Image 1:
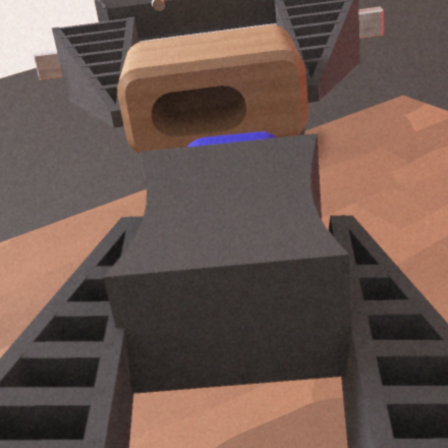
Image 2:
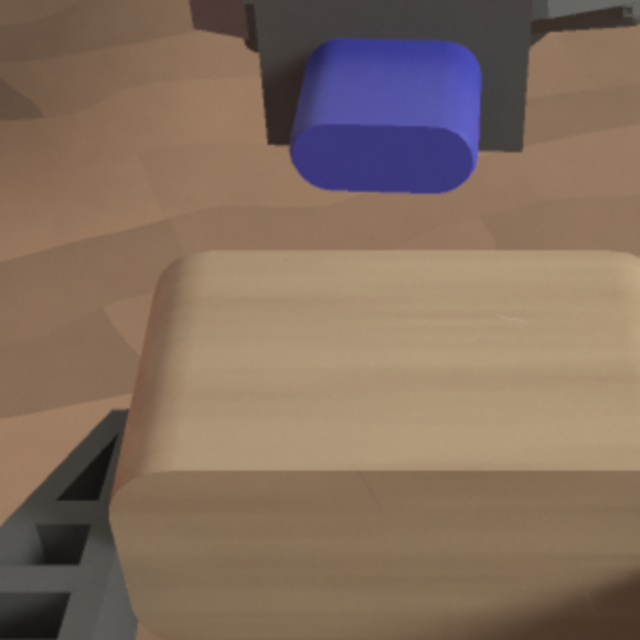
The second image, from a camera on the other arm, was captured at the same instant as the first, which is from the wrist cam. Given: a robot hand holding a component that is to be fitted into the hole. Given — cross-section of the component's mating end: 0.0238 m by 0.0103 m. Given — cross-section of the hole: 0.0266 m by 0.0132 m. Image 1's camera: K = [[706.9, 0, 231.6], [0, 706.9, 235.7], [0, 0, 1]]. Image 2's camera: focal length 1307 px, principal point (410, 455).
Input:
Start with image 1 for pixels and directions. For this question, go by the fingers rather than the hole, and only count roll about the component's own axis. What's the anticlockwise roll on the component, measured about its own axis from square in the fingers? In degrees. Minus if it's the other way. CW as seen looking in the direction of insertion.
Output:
6

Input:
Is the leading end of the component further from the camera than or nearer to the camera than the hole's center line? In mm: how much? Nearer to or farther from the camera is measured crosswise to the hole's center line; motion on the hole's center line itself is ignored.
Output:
nearer, 0.6 mm

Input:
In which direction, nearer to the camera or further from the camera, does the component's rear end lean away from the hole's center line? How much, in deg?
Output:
further, 1°

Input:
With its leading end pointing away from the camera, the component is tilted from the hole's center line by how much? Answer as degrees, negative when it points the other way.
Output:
-1

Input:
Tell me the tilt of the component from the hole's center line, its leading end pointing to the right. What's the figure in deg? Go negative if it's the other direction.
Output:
3

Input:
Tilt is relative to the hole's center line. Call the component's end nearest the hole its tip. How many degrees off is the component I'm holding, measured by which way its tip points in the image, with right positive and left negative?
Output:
3°
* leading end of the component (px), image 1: (233, 153)
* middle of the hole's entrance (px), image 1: (198, 111)
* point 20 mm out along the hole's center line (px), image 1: (199, 138)
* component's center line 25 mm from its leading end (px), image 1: (233, 203)
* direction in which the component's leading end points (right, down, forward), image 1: [0.00, -0.51, 0.86]
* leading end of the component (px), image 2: (382, 159)
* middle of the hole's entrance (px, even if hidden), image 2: (452, 339)
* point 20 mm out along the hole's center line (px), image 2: (448, 226)
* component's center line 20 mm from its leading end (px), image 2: (393, 77)
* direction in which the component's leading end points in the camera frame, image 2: [-0.06, 0.72, -0.69]
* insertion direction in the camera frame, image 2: [0.00, 0.73, -0.68]
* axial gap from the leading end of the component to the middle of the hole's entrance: 33.4 mm
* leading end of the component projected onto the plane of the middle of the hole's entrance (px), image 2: (377, 337)
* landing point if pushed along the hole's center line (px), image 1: (227, 107)

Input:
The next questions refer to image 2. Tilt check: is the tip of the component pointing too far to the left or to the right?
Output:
left

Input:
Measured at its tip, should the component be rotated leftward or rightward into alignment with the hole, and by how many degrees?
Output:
Rightward, 3°
